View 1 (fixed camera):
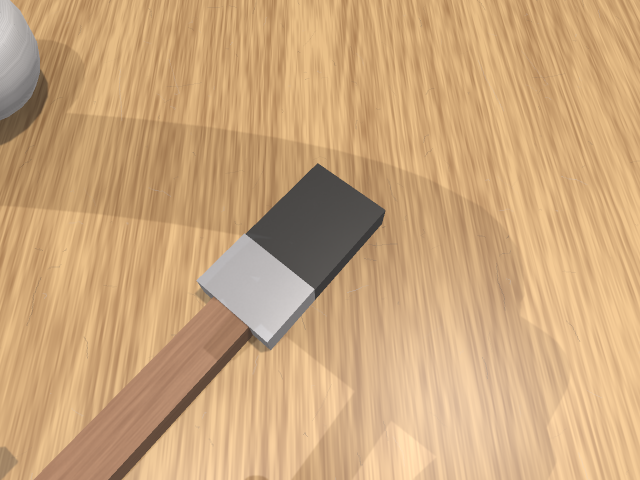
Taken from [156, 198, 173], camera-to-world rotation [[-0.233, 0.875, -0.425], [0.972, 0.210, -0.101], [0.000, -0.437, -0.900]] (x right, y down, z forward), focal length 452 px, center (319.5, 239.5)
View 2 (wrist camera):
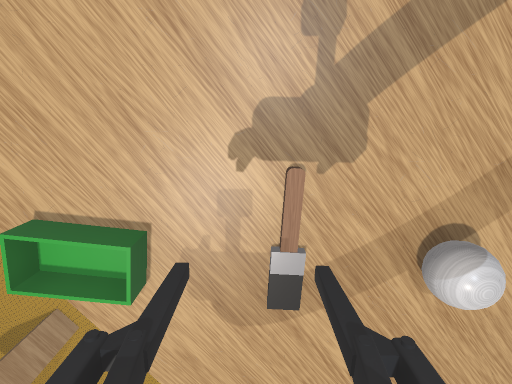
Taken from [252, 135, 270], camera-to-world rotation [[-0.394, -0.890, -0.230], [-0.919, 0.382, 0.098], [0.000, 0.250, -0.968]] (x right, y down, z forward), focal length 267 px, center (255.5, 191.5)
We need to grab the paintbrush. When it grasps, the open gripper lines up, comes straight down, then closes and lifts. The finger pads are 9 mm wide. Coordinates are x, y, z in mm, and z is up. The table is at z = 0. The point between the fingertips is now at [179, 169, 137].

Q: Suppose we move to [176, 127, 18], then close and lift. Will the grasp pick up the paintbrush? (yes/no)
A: no

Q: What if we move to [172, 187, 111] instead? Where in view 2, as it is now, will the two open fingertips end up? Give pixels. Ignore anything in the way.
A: [177, 267] and [283, 270]

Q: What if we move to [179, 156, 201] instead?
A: [175, 362] and [393, 367]

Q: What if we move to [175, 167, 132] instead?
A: [197, 271] and [318, 273]

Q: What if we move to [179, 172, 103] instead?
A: [196, 245] and [299, 247]
